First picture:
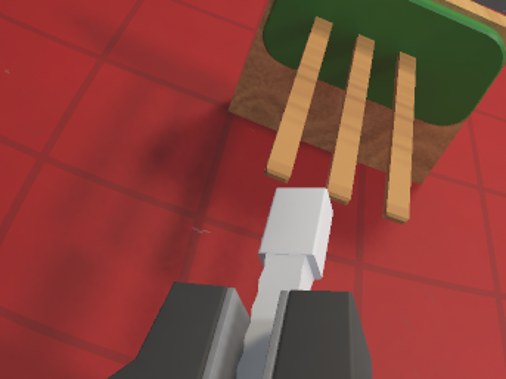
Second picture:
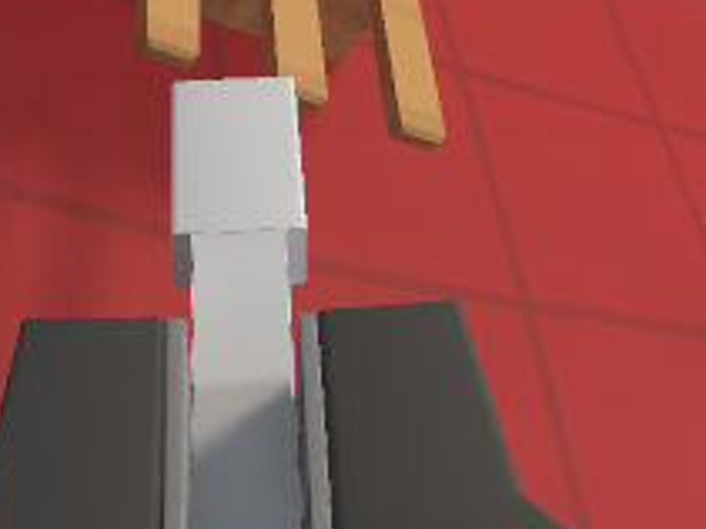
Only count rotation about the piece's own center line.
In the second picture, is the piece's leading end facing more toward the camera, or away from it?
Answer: away
